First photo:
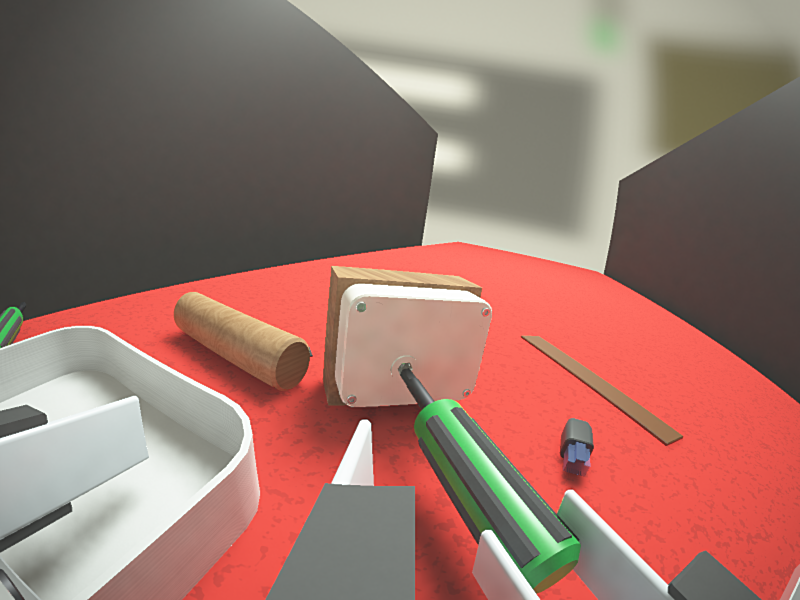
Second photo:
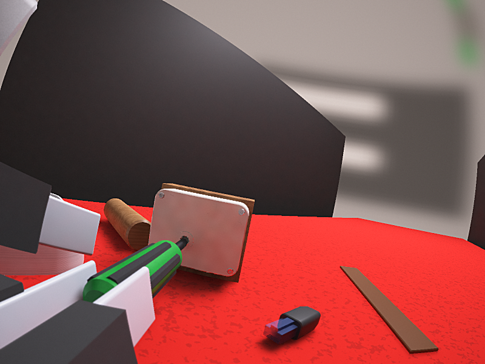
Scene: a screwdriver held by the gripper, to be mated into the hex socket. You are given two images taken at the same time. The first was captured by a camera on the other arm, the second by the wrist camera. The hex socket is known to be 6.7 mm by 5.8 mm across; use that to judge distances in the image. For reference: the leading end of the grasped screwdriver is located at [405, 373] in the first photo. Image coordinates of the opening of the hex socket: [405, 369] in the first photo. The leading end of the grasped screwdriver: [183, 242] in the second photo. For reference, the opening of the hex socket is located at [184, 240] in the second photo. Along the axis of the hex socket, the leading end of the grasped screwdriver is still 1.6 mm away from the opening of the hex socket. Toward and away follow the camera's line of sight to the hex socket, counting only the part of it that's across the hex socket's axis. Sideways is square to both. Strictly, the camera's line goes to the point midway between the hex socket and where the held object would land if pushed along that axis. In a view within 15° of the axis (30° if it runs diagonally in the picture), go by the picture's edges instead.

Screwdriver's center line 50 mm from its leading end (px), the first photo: [452, 439]
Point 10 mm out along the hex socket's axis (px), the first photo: [412, 379]
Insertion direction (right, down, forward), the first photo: [-0.31, -0.28, 0.91]
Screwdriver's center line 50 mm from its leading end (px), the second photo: [159, 261]
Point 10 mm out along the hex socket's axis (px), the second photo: [180, 243]
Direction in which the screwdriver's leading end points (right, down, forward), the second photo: [0.04, 0.02, 1.00]
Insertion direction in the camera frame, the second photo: [0.04, 0.02, 1.00]
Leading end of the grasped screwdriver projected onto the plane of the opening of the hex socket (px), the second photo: [184, 241]
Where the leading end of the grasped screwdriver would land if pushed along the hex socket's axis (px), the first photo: [404, 371]
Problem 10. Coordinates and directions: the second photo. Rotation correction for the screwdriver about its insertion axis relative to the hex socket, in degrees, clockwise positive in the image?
+11.9
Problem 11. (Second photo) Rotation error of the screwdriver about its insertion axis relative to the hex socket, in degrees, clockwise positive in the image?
-11.9
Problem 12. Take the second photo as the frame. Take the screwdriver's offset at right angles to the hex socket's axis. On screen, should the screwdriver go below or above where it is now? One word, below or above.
above
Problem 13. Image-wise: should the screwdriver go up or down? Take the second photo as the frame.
Up
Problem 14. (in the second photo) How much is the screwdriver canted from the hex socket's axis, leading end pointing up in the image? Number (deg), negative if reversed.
0.0
